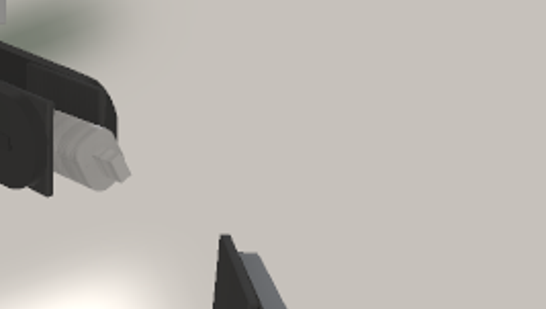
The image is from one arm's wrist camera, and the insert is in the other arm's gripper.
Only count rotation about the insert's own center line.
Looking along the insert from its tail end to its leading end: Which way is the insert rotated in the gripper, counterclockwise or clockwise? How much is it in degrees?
28° clockwise
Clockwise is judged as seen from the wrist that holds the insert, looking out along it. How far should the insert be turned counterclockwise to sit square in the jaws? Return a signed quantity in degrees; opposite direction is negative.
+28
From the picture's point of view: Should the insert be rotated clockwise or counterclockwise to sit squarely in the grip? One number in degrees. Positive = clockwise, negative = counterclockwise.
+28
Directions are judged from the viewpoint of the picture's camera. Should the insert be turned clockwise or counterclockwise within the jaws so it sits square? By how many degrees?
28° clockwise
